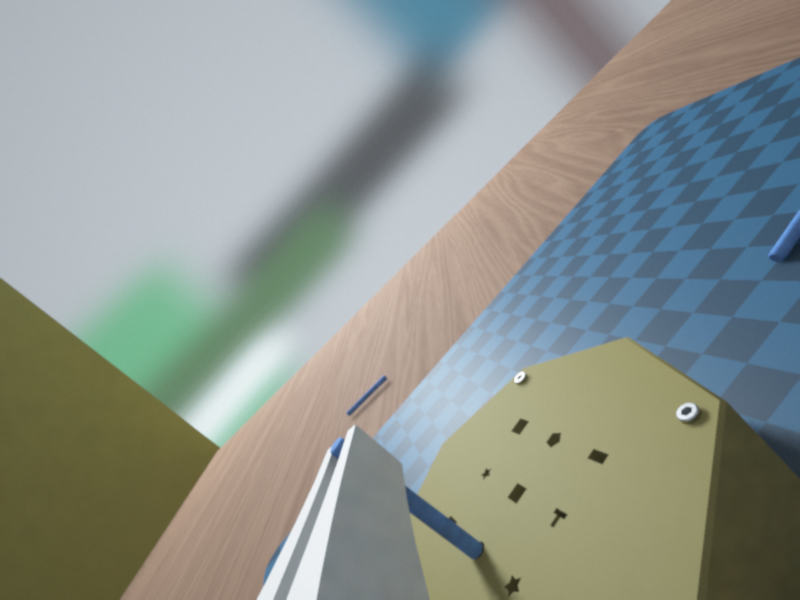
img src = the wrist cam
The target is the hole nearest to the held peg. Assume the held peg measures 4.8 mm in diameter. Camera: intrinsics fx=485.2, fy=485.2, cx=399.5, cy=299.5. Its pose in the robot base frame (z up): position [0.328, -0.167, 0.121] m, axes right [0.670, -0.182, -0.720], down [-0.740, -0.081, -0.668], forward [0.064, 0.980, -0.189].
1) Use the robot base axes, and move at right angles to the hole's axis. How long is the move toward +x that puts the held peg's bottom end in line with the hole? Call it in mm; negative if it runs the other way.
0.2
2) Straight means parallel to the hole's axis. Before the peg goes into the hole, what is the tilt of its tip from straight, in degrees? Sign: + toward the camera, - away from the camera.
+1.8°
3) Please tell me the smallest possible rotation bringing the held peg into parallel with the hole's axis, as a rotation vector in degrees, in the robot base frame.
[1, 3, 0]
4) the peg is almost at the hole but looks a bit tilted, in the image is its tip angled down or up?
its tip is angled up.
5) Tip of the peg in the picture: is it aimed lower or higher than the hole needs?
higher
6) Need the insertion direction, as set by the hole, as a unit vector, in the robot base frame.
[0.00, 0.00, -1.00]
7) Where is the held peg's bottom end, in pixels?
(477, 551)
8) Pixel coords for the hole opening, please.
(477, 550)
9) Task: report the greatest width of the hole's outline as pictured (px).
20 px
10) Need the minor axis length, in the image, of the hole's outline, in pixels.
11 px
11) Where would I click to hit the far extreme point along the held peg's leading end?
(473, 548)
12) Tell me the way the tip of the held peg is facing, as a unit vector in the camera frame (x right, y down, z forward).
[0.75, 0.64, 0.17]
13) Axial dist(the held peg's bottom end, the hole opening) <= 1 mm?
yes
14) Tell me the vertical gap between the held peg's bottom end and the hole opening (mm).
0.3 mm
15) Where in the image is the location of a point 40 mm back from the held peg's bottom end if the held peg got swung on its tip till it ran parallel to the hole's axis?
(369, 462)
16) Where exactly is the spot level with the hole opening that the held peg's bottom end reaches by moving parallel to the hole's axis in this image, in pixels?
(477, 551)
